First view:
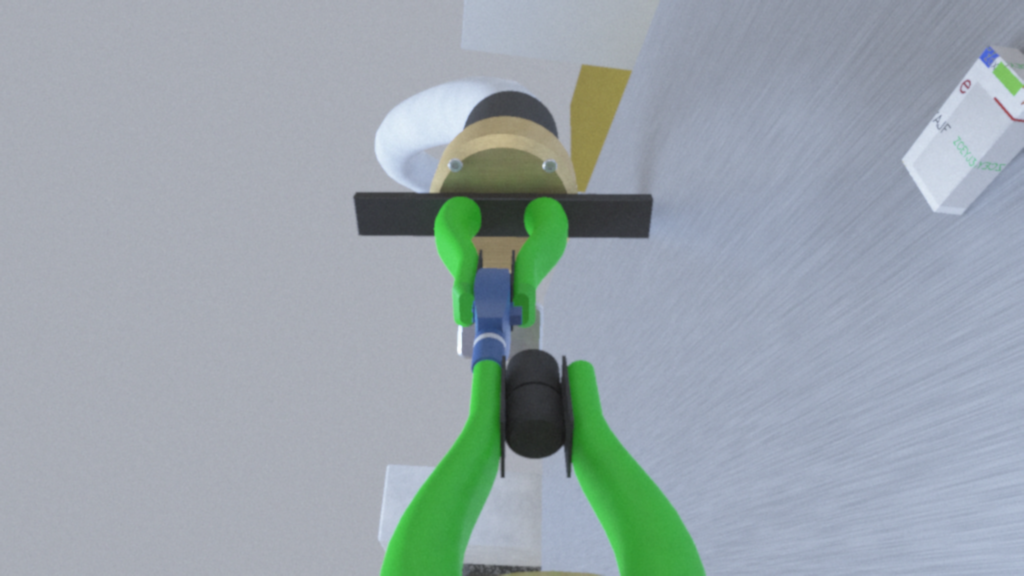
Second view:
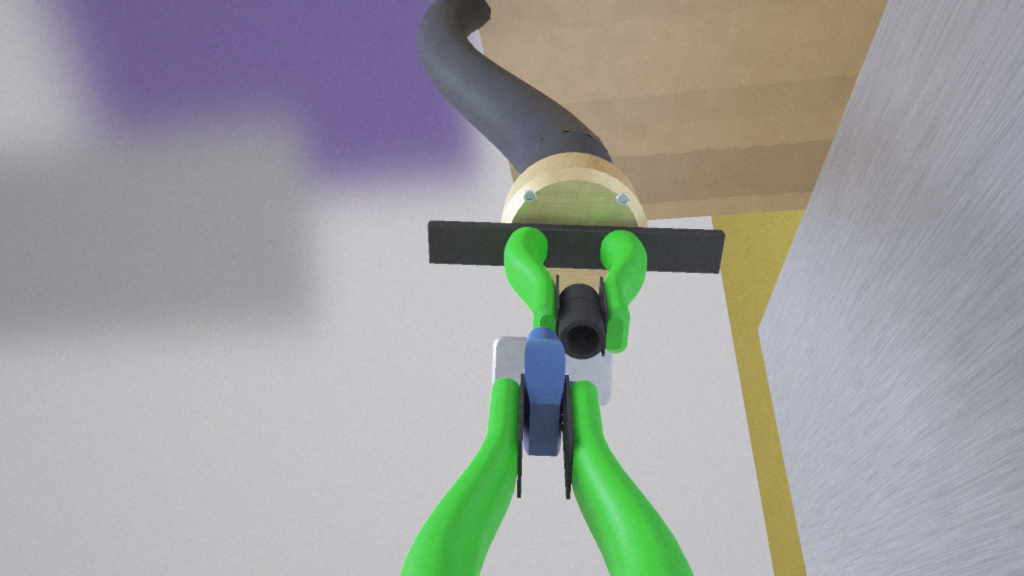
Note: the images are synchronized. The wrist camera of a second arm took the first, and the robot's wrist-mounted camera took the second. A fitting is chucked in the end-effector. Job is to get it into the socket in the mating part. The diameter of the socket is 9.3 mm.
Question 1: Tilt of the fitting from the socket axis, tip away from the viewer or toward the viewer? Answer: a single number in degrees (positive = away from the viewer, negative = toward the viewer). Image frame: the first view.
2
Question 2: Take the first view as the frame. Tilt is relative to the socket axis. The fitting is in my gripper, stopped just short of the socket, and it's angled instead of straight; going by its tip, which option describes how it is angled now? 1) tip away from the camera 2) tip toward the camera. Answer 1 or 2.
1
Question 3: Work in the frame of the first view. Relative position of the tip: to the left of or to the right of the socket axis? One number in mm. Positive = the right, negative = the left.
-11
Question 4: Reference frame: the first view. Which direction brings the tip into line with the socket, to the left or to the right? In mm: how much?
11 mm right
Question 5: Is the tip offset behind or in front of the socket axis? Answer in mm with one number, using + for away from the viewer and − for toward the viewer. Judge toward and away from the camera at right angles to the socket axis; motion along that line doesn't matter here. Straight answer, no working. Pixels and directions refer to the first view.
0
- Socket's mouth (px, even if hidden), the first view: (532, 369)
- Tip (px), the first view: (487, 369)
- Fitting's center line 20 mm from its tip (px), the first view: (492, 323)
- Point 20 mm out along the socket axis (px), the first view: (530, 325)
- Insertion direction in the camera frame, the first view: [0.00, 0.47, -0.88]
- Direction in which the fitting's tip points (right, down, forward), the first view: [-0.02, 0.50, -0.87]
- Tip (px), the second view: (542, 338)
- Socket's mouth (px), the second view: (582, 340)
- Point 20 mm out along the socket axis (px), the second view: (585, 381)
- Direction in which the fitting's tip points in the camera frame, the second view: [0.03, -0.45, 0.89]
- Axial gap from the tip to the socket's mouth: 1 mm
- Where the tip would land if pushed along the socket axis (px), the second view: (542, 337)
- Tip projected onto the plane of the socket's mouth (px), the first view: (487, 370)
